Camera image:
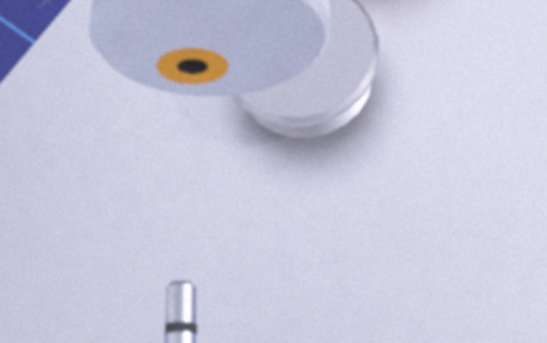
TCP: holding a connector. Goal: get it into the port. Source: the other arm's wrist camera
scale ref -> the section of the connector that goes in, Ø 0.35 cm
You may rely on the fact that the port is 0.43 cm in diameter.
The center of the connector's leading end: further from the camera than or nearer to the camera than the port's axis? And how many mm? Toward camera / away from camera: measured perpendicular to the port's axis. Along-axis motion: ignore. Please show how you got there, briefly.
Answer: Tip at [181, 282], port at [192, 66]
Gap along the axis ≈ 26.4 mm
Pushed straight in, it lands at [186, 71]
Its miss has a component of 5.3 px further from the camera
Scale that way ≈ 3.73 px/mm
Offset = 5.3 / 3.73 = 1.4 mm
=> 1.4 mm further
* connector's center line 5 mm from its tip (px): [180, 333]
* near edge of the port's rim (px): [192, 58]
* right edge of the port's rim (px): [208, 66]
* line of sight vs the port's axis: 61 degrees
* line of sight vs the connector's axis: 77 degrees
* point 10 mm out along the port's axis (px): [191, 137]
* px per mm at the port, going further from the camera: 3.8
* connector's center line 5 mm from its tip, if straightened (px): [180, 332]
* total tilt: 2 degrees
